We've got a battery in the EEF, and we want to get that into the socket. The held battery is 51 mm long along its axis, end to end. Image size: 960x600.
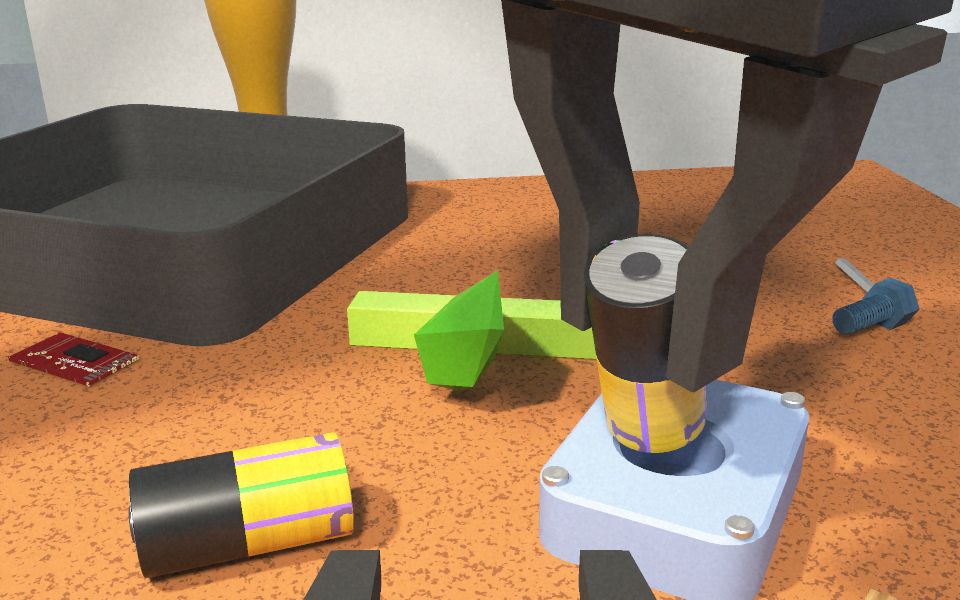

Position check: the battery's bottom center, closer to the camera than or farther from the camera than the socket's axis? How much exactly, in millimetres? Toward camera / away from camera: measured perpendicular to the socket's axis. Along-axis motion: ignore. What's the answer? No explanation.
3.6 mm farther
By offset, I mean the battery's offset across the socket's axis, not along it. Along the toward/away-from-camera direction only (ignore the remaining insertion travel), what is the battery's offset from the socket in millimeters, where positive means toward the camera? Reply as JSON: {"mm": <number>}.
{"mm": -3.6}
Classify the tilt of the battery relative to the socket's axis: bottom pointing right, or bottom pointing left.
Right
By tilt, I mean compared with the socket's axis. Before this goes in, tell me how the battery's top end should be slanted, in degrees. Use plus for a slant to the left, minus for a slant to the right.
-6°
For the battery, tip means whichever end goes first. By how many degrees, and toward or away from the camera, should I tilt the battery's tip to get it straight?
18 degrees, toward the camera.
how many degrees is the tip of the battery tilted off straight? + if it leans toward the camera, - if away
-18°
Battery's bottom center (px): (655, 414)
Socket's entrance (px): (672, 441)
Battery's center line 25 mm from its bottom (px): (648, 346)
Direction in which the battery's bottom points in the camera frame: [0.19, 0.74, 0.64]
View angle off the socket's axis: 58°
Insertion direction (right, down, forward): [0.01, 0.91, 0.41]
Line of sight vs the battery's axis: 42°
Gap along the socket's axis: 5.4 mm
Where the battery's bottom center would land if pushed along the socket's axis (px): (654, 432)
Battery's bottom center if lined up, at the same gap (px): (674, 423)
